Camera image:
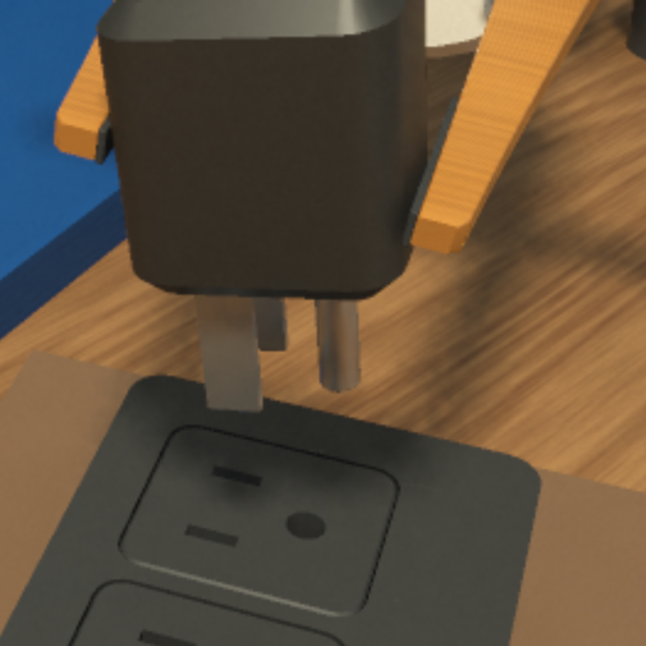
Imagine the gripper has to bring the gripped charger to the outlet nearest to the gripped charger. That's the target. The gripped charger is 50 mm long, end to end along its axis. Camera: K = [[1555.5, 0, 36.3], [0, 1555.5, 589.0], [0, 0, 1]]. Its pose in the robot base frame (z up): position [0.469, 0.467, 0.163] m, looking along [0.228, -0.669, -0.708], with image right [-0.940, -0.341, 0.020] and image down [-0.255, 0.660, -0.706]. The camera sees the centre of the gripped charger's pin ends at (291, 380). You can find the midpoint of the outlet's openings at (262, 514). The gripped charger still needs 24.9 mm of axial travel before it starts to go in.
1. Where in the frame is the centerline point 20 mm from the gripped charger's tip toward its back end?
(279, 230)
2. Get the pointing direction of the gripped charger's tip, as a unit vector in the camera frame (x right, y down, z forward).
[0.17, 0.75, 0.64]
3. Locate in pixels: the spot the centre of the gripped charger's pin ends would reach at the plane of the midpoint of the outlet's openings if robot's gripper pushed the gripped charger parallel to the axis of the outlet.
(265, 533)
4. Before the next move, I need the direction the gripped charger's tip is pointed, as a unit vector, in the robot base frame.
[-0.20, 0.00, -0.98]
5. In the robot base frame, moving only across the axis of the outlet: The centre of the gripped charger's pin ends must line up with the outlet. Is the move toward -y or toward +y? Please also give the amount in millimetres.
3.4 mm -y
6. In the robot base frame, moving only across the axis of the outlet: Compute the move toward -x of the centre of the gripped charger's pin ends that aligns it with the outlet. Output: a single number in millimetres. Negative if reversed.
-1.3
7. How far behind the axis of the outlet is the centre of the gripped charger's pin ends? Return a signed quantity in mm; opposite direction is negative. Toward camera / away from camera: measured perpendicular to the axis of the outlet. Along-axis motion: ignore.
-3.6
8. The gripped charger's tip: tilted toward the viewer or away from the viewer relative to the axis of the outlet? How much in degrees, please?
2° toward
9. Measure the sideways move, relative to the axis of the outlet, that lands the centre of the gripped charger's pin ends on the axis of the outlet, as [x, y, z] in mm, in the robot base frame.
[1.3, -3.4, 0.0]
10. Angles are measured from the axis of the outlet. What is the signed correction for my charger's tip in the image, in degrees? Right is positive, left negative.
-12°
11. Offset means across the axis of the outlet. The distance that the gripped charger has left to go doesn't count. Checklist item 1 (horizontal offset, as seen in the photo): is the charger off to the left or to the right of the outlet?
Right
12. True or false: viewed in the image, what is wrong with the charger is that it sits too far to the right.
True
